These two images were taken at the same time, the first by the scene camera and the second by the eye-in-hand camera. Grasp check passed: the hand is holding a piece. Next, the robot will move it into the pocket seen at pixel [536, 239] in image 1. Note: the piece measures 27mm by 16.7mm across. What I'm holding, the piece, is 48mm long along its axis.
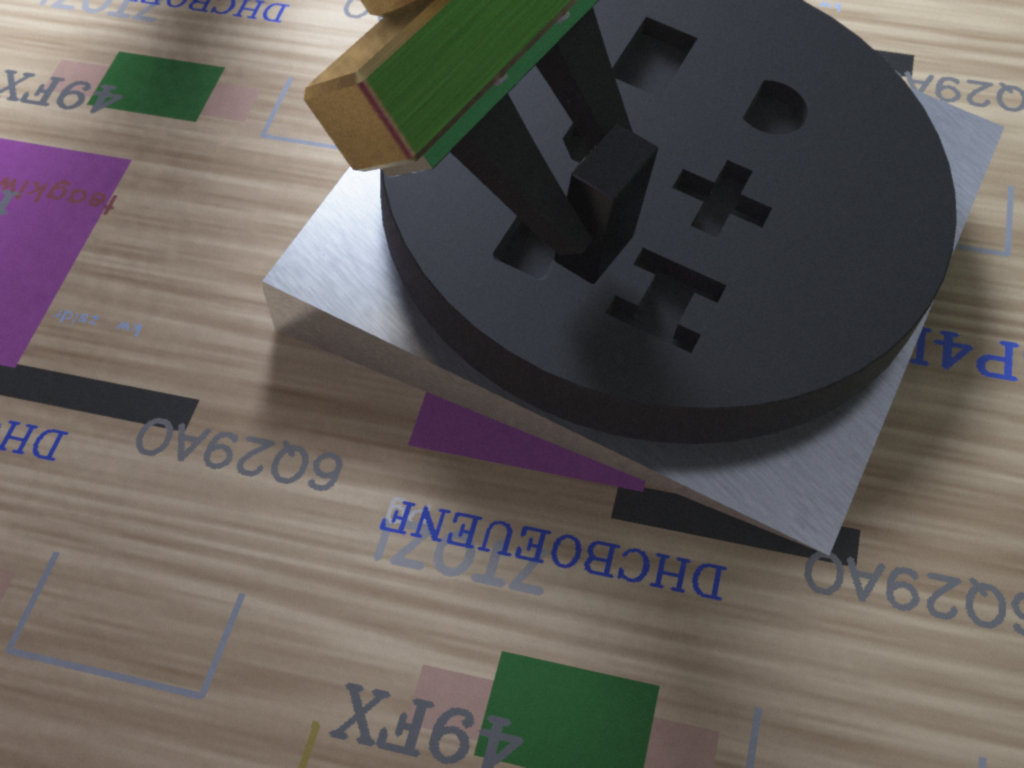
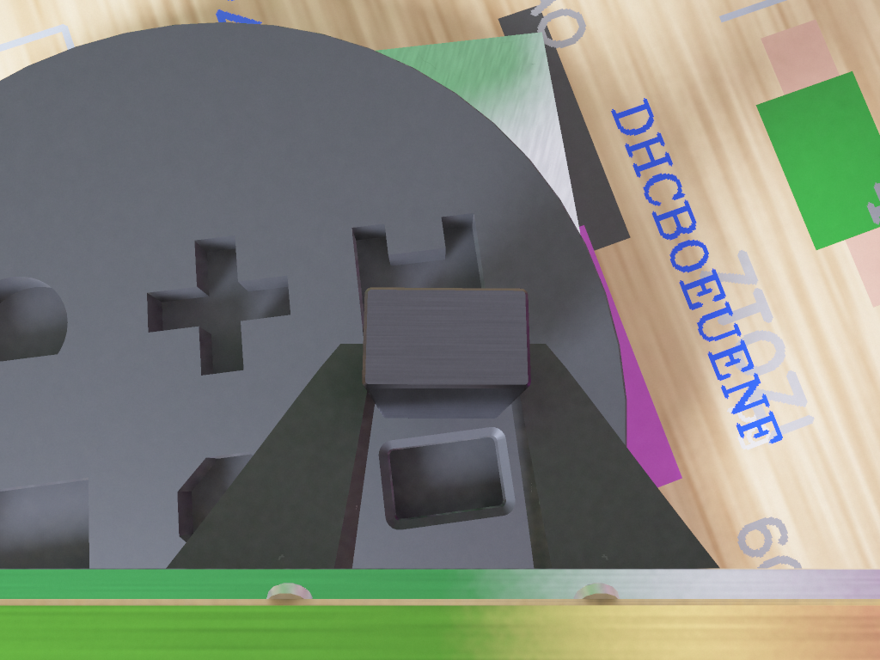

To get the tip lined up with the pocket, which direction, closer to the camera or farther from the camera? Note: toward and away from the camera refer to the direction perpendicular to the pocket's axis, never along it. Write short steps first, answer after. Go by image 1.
Tip at (593, 248), pocket at (536, 239)
Gap along the axis ≈ 11.0 mm
Pushed straight in, it lands at (589, 267)
Its miss has a component of 16.8 px closer to the camera
Scale that way ≈ 2.25 px/mm
Offset = 16.8 / 2.25 = 7.5 mm
So: Farther
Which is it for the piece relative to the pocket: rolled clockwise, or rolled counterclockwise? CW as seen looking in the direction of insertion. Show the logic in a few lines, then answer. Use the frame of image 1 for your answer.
Across its tip, its midline runs from (575, 236) to (612, 259)
Matched to the pocket, that would run from (573, 238) to (614, 257)
So it's rolled about 8° clockwise
So: Clockwise
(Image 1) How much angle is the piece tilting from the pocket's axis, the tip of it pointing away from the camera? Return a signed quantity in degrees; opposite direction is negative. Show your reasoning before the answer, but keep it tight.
If it were straight, the piece would be seen about 38° from end-on
It's seen about 37° from end-on
Its tail end leans 38 - 37 = 1° closer to the camera, so its tip points farther from the camera
So: 1
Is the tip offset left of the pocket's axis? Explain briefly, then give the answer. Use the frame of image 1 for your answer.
Tip at (593, 248), pocket at (536, 239)
Gap along the axis ≈ 11.0 mm
Pushed straight in, it lands at (589, 267)
Its miss has a component of 57.6 px right
Scale that way ≈ 2.82 px/mm
Offset = 57.6 / 2.82 = 20.4 mm
So: No
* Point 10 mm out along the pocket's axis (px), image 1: (539, 222)
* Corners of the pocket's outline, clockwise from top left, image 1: (531, 203), (574, 222), (541, 276), (497, 256)
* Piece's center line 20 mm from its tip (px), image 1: (602, 213)
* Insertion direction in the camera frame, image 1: [-0.09, 0.51, 0.85]
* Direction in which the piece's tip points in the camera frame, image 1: [-0.09, 0.49, 0.86]
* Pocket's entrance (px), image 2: (446, 477)
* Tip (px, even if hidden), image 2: (440, 382)
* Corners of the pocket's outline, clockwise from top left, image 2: (386, 449), (497, 434), (507, 506), (394, 522)
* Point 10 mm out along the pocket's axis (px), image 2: (447, 477)
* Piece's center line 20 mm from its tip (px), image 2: (442, 367)
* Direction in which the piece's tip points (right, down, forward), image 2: [-0.03, 0.23, 0.97]
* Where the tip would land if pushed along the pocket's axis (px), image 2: (440, 389)
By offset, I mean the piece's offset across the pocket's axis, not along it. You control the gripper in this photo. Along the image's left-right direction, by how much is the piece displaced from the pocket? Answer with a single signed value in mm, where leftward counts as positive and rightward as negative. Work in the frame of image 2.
+1.5 mm
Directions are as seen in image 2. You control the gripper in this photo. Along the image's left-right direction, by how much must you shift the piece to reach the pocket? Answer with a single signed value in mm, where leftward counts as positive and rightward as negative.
-1.5 mm
